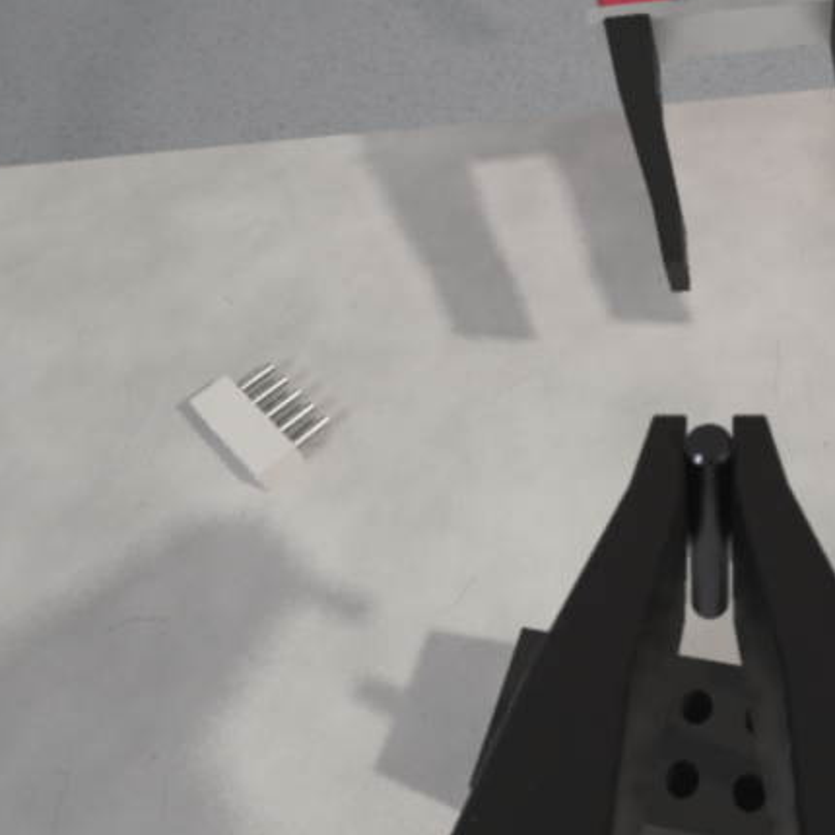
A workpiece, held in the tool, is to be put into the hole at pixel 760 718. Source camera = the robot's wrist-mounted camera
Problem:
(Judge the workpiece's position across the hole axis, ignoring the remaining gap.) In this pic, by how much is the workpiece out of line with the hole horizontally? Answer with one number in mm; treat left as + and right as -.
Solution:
+5.7 mm
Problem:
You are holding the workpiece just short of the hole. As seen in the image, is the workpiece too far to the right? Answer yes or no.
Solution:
No
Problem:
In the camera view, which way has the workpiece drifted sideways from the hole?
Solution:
To the left
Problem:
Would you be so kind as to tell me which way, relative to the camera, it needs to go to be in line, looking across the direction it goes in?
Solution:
Away from the camera
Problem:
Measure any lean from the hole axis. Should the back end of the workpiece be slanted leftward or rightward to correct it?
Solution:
It should be slanted leftward.
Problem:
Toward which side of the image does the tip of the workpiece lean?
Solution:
Left
